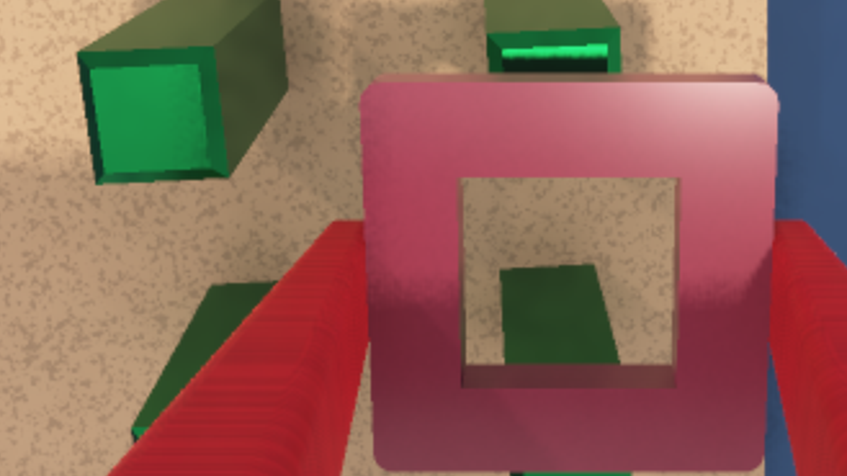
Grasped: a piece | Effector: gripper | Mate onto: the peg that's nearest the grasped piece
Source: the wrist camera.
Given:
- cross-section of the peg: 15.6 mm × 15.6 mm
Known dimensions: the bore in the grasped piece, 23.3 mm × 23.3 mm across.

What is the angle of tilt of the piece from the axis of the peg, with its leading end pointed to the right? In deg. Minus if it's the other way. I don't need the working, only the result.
4

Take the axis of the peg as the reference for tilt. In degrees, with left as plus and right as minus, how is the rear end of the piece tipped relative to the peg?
+4°

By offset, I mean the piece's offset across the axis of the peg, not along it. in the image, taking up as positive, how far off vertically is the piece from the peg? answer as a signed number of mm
-16 mm

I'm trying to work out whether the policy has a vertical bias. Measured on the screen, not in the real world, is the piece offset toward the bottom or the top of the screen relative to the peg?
Bottom

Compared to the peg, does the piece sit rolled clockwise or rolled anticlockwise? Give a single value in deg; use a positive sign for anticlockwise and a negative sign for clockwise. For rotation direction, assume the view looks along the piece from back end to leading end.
-2

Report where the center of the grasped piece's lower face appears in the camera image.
(568, 265)

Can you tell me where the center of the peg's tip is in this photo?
(556, 99)

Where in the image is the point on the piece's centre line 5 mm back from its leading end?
(568, 277)

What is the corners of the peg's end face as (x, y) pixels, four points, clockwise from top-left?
(501, 49), (607, 44), (610, 148), (507, 153)

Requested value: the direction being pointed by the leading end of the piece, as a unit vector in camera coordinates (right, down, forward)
[0.00, -0.27, 0.96]

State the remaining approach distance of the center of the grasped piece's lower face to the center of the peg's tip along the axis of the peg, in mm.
Unclear from nearly end-on: probably 10 to 28 mm. A look from the side would settle it.

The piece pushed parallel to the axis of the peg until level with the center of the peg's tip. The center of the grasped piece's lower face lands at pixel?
(562, 233)
